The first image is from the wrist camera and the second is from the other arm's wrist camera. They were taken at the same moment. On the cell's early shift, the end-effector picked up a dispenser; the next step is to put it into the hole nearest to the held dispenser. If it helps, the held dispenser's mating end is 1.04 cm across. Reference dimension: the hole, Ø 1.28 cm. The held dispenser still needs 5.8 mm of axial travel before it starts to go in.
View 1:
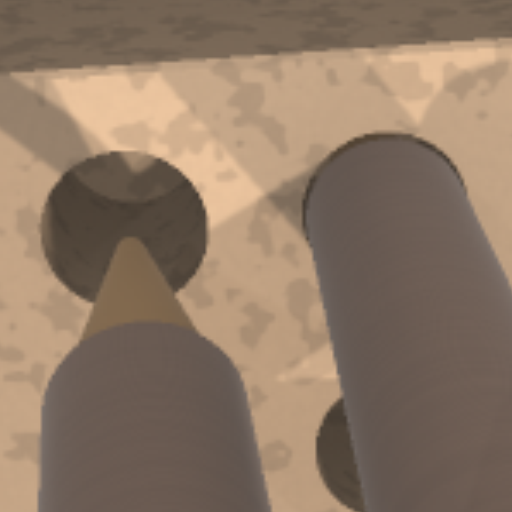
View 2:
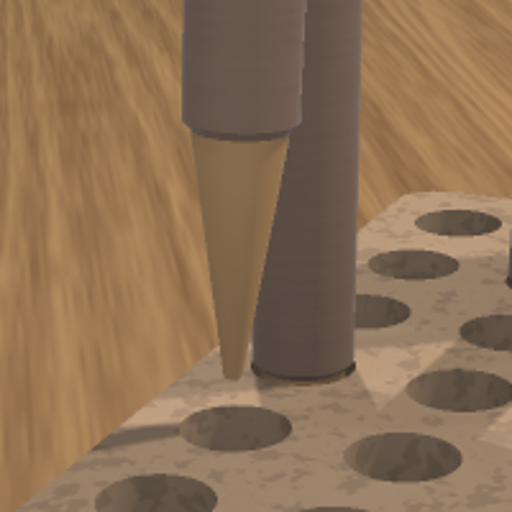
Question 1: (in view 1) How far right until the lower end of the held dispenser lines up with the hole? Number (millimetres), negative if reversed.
-1
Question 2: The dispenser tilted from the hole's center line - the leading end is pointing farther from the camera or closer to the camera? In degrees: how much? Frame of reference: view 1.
Closer, 1°
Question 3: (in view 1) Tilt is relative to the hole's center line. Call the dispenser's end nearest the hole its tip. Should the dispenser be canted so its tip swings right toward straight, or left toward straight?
Right
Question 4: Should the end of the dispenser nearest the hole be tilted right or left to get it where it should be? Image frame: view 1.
right
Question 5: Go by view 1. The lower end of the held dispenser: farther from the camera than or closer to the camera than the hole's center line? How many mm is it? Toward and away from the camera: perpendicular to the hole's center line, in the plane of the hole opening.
Closer, 1 mm
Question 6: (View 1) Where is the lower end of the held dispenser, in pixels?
[130, 250]
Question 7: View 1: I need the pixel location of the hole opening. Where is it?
[124, 231]
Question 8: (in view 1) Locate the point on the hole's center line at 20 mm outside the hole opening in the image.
[117, 330]
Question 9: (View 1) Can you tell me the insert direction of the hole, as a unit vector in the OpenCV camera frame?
[-0.05, -0.32, 0.95]
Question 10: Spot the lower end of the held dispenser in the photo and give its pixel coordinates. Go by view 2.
[232, 376]
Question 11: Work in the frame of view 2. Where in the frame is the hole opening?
[235, 427]
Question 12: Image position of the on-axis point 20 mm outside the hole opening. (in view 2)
[232, 254]
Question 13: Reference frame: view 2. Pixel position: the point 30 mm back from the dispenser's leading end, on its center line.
[241, 97]
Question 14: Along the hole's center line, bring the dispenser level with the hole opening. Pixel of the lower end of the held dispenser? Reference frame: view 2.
[233, 425]
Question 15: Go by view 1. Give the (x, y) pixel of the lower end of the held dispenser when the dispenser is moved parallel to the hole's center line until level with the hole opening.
[132, 224]
